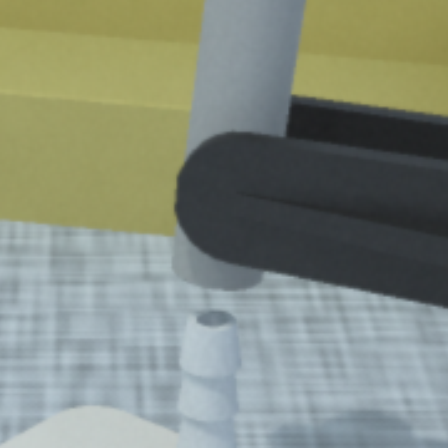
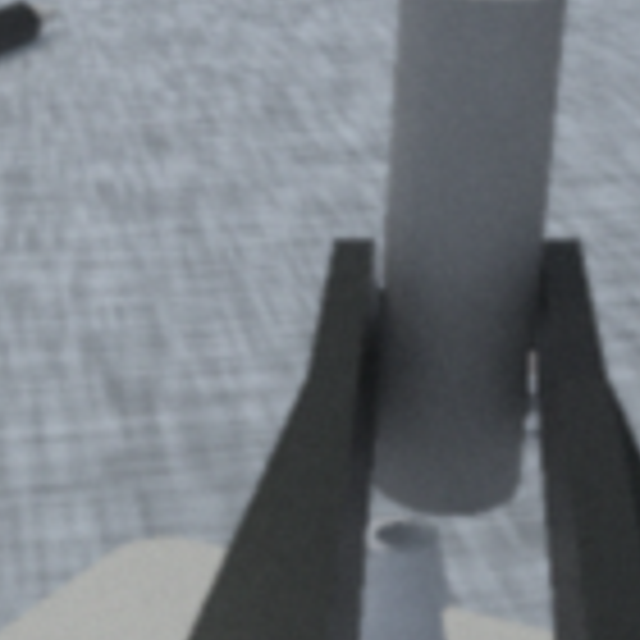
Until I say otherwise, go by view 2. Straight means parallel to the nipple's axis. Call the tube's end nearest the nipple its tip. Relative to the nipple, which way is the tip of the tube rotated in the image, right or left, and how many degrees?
Left, 4 degrees
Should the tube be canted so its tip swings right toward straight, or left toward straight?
Right
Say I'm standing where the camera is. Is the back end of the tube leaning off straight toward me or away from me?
Toward
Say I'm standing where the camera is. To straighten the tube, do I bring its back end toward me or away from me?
Away
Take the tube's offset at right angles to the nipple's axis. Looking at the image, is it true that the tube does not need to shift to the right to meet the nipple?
Yes
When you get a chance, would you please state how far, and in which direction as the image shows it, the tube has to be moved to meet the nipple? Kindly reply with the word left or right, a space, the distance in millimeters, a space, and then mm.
left 3.9 mm
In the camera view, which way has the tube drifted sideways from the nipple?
To the right
